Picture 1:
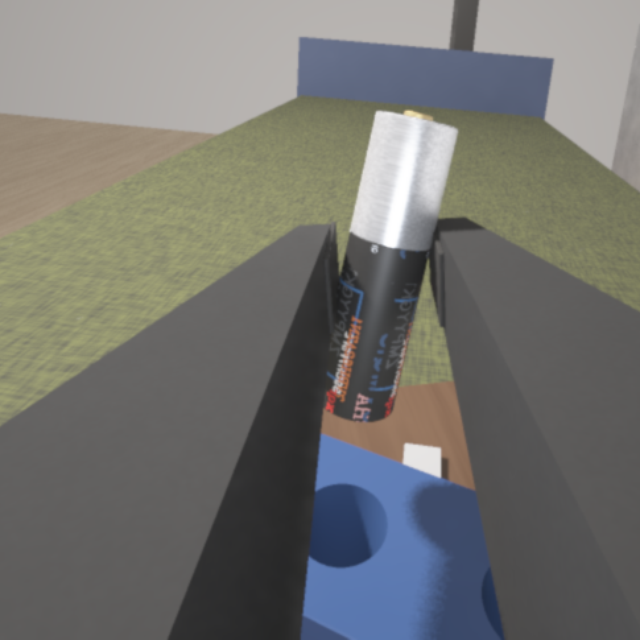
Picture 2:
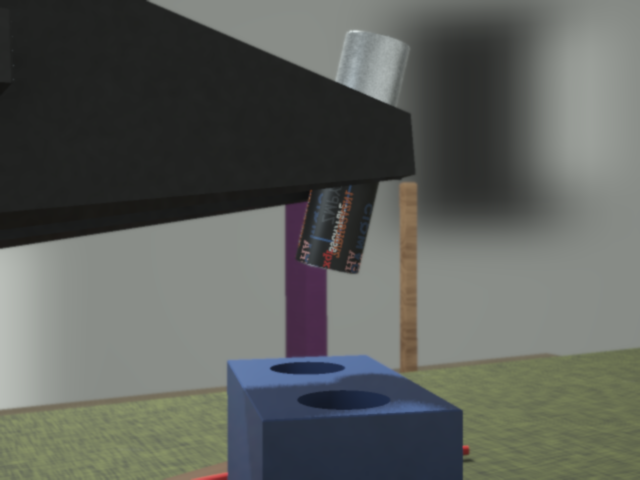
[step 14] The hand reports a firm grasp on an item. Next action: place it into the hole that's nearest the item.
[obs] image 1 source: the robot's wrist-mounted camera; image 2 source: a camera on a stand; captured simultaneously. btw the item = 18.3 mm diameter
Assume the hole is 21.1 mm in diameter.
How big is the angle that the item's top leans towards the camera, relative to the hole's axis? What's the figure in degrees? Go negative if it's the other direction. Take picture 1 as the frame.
-10
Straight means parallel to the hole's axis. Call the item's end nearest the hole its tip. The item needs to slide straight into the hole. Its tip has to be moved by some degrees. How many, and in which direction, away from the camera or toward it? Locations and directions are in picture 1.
10 degrees, away from the camera.
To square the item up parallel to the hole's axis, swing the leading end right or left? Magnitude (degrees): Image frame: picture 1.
right, 8°
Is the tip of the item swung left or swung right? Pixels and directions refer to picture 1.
It's swung left.
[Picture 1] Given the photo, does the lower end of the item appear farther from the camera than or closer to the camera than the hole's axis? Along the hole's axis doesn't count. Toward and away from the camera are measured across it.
farther
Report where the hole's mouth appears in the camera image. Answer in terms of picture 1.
[341, 522]
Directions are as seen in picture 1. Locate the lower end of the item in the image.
[353, 399]
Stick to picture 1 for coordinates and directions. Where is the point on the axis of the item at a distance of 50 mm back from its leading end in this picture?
[402, 186]
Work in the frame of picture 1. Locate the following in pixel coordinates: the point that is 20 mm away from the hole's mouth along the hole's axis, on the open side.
[347, 449]
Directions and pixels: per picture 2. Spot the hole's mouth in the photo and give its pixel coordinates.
[307, 367]
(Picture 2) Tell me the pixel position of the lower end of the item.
[326, 267]
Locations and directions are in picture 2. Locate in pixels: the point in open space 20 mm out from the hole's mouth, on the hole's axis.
[307, 296]
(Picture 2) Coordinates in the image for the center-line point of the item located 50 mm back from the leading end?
[366, 93]
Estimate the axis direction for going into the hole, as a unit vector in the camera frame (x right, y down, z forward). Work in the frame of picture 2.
[0.00, 1.00, 0.01]
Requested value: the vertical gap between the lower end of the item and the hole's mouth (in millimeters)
27.9 mm
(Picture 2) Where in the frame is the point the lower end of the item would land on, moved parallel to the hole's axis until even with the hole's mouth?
[326, 366]
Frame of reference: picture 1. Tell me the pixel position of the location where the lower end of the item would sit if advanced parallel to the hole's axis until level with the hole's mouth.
[346, 499]
